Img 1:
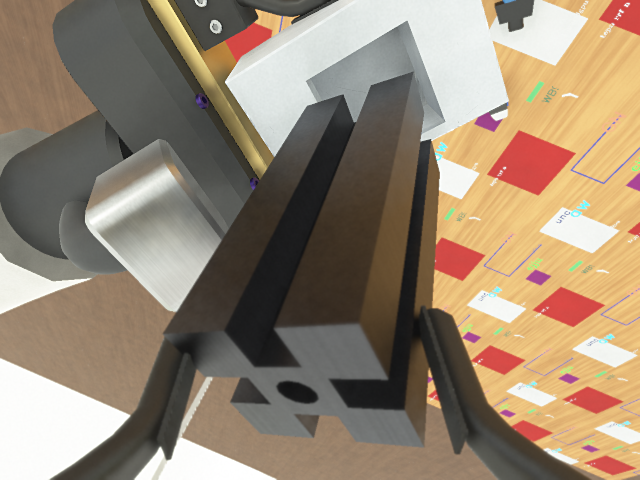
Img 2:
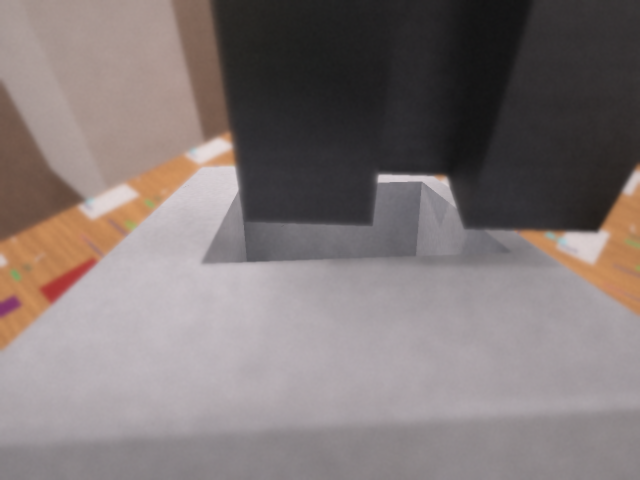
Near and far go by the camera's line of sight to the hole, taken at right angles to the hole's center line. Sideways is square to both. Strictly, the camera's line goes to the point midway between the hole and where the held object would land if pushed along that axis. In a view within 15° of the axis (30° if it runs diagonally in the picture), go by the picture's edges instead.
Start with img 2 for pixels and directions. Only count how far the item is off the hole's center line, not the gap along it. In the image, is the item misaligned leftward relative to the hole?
No

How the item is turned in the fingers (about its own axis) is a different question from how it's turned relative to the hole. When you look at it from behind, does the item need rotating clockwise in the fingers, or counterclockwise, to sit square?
clockwise

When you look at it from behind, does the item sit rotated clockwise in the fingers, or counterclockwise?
counterclockwise

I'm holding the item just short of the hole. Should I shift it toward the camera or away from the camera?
I should shift it away from the camera.

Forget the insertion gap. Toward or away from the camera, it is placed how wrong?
Too much toward the camera

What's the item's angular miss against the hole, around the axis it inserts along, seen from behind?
6 degrees clockwise

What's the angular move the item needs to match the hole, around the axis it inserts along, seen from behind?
6 degrees counterclockwise

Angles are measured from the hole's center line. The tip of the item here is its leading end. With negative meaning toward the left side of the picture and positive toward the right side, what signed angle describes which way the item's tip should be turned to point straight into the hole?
+3°

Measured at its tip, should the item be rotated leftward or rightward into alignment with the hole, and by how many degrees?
Rightward, 3°

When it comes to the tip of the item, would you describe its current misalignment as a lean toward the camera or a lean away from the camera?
Away

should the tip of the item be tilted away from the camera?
no

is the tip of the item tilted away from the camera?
yes
